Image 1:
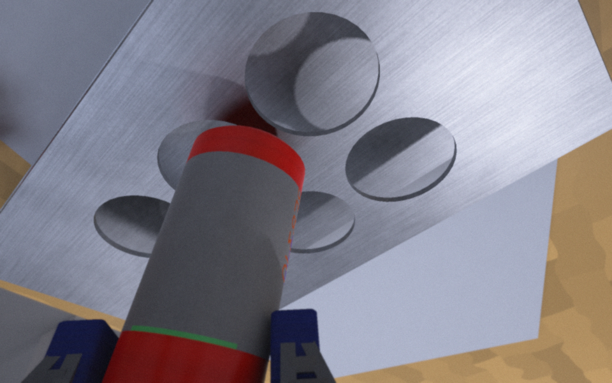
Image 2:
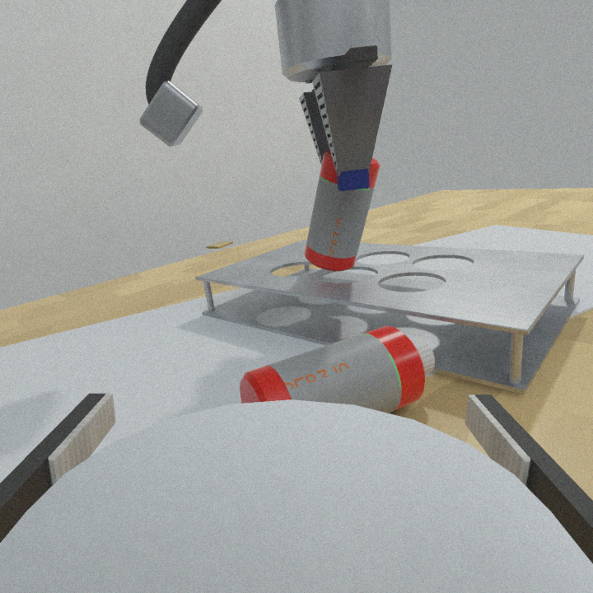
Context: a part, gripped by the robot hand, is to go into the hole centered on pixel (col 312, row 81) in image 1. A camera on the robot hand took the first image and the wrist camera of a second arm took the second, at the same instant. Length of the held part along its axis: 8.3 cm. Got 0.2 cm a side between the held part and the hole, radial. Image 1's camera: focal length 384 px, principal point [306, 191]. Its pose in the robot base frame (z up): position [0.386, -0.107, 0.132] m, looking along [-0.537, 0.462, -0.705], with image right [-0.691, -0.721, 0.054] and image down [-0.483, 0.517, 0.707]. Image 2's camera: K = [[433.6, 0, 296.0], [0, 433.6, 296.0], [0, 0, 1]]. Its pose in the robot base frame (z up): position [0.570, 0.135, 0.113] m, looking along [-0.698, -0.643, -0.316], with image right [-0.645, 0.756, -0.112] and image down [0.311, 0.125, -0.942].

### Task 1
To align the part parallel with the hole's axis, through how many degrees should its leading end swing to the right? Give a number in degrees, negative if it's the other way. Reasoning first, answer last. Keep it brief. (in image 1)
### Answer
Leading end at [251, 158]
50 mm back along its center line: [204, 320]
If it were straight, that would be at [240, 303]
The difference has a component of 43.2 px to the left
At about 4.27 px/mm, that's 43.2 / 4.27 = 10.1 mm
Its rear end leans asin(10.1 / 50) = 12° that way, so its leading end points to the right
=> -12
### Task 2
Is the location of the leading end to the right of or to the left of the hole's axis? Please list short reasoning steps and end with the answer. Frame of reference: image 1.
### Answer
Leading end at [251, 158], hole at [312, 81]
Gap along the axis ≈ 7.7 mm
Pushed straight in, it lands at [252, 143]
Its miss has a component of 61.1 px to the left
Scale that way ≈ 3.23 px/mm
Offset = 61.1 / 3.23 = 18.9 mm
=> Left
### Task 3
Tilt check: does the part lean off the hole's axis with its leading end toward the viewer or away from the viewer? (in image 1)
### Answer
Toward
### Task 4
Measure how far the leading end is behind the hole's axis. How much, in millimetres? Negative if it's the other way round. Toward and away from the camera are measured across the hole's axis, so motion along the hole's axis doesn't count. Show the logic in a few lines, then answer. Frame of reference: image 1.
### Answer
Image 1: leading end at [251, 158], hole at [312, 81]
Image 2: leading end at [328, 260], hole at [296, 268]
Let g be the gap along the axis, d the offset away from image 1's camera, and s the offset to the right in image 1
s ≈ -18.9 mm
In image 1 it looks 20.1 mm out along the axis: 0.49 g + 0.86 d + 0.14 s = 20.1
In image 2 it looks 2.8 mm out along the axis: 0.97 g + 0.01 d + 0.25 s = 2.8
Solving: g = 7.5 mm, d = 22.2 mm
=> 22.2
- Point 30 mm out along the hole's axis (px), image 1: [321, 146]
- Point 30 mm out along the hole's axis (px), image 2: [291, 228]
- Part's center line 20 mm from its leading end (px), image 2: [335, 233]
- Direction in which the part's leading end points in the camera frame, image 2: [-0.17, 0.86, 0.48]
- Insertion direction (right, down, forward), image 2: [0.11, 0.94, 0.32]
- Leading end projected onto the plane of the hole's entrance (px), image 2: [329, 271]
